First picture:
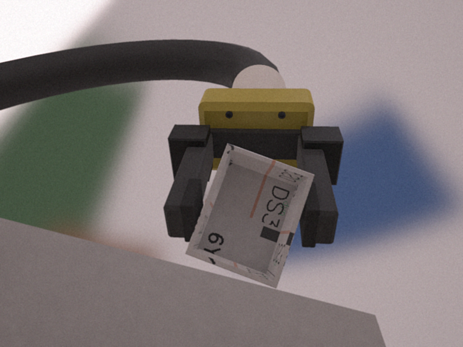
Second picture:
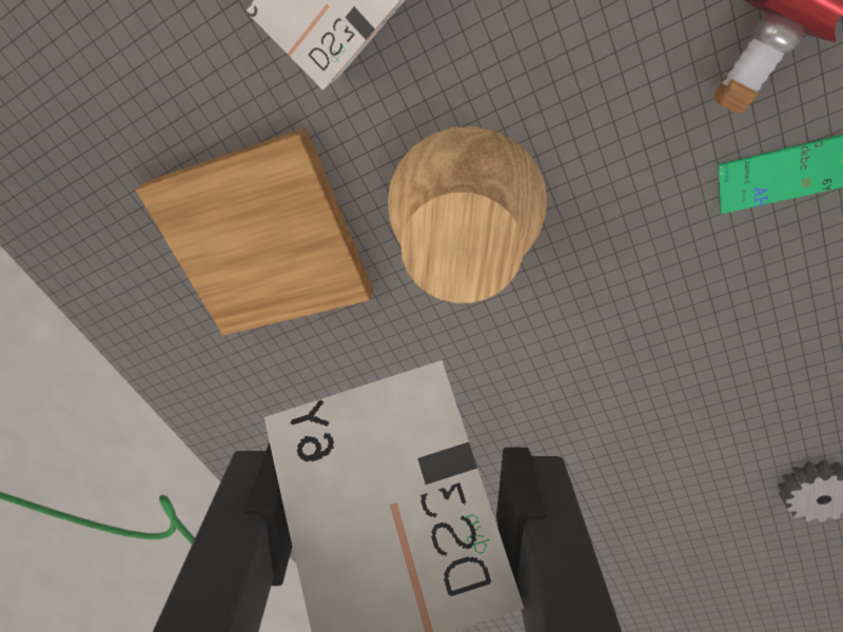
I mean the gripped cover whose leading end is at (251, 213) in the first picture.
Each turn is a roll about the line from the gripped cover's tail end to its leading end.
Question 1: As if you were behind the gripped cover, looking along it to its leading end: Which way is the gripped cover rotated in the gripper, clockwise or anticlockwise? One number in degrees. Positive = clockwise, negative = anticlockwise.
-18.0

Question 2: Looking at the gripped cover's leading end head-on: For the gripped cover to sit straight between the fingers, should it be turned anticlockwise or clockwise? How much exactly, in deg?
18.0° anticlockwise

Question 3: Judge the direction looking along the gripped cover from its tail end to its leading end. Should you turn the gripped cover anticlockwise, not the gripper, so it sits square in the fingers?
No

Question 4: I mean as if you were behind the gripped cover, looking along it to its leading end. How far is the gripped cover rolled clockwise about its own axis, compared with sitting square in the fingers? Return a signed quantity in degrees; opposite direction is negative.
-18.0
